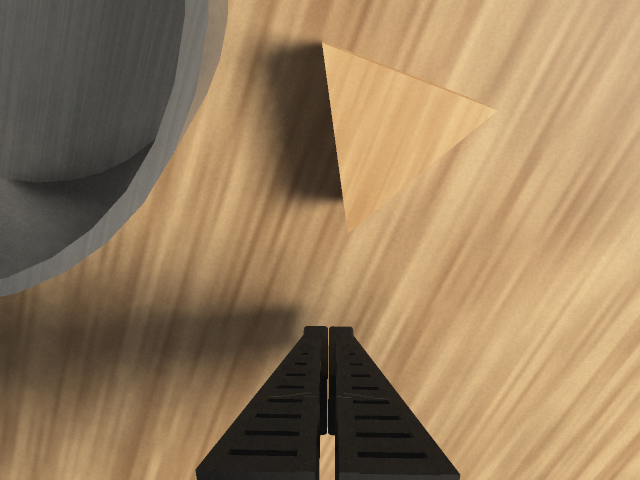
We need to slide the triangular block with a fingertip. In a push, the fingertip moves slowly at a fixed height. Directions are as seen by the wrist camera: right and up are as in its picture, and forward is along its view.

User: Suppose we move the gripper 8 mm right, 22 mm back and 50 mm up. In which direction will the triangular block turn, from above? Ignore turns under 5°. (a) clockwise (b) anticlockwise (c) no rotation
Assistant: a

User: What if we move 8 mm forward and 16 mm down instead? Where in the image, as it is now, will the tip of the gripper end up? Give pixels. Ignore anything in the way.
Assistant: [327, 401]
